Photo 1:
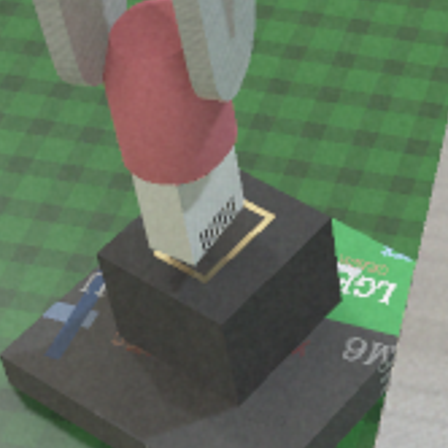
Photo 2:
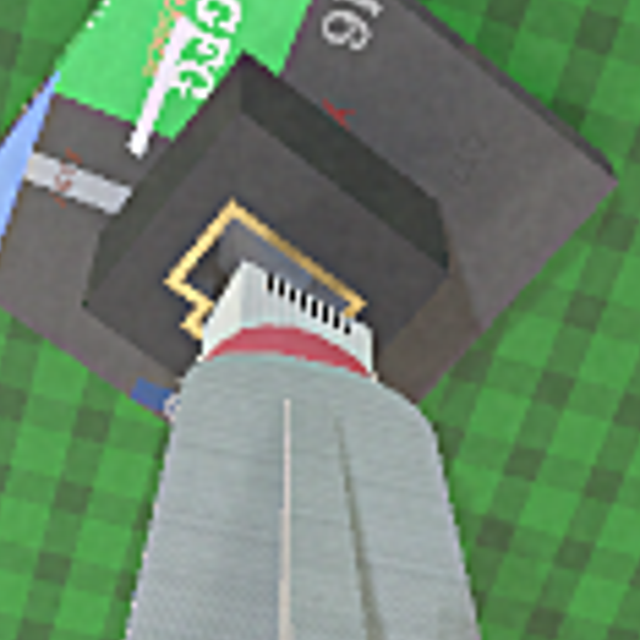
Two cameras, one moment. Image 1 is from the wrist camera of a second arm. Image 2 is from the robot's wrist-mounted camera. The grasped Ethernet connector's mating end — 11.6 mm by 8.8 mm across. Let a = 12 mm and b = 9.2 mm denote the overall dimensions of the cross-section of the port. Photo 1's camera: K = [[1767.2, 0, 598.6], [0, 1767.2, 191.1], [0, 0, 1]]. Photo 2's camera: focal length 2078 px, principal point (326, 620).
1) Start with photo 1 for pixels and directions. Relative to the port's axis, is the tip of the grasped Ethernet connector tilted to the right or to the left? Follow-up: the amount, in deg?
0 degrees
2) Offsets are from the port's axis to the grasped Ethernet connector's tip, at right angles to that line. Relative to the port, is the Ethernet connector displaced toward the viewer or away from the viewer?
Toward the viewer
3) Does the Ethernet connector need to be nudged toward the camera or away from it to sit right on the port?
Away from it
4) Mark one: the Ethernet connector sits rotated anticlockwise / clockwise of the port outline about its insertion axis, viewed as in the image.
anticlockwise
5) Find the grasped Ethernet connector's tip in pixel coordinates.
(198, 227)
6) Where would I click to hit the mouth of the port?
(215, 235)
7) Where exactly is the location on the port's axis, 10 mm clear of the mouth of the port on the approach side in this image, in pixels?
(204, 182)
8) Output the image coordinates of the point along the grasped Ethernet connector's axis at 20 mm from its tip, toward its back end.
(174, 115)
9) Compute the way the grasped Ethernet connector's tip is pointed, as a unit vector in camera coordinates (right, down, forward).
[-0.02, 0.68, 0.73]
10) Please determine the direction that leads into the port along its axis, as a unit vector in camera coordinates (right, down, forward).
[-0.02, 0.68, 0.73]
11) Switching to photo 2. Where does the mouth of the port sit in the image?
(265, 291)
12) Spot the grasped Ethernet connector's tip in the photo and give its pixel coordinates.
(287, 326)
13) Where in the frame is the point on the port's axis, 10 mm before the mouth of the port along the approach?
(263, 340)
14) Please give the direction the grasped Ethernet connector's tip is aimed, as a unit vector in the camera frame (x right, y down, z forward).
[-0.01, -0.52, 0.86]
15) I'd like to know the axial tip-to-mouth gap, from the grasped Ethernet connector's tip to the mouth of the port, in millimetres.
4 mm
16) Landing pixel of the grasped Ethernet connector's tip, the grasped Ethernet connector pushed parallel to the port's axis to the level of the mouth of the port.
(287, 309)
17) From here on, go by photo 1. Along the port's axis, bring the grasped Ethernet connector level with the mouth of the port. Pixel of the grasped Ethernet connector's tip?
(202, 246)
